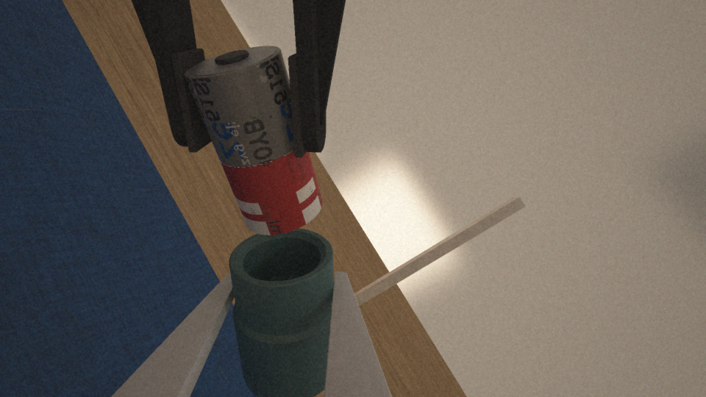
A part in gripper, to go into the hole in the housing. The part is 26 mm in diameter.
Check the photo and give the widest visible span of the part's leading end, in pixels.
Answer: 80
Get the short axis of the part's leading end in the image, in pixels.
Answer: 41
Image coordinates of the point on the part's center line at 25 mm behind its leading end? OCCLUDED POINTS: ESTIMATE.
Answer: x=261, y=143
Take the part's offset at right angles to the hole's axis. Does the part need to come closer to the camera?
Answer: Yes.
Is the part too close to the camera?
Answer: No.
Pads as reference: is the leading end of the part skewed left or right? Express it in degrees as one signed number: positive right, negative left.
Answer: +9
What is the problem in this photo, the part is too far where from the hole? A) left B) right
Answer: B
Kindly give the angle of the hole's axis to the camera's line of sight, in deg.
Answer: 56
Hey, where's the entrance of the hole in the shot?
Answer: x=281, y=253
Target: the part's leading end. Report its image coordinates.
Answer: x=284, y=210
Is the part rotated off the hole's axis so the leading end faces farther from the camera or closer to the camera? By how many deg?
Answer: 5° farther
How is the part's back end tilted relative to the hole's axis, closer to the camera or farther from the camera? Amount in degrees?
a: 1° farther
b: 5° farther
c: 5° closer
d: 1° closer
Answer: c
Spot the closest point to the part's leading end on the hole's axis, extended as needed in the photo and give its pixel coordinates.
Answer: x=278, y=213
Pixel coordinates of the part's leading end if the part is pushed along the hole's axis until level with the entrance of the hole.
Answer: x=288, y=250
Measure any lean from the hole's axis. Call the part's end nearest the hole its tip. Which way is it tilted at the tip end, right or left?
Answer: right
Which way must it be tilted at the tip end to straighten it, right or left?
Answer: left
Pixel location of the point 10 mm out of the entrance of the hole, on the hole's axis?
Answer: x=279, y=228
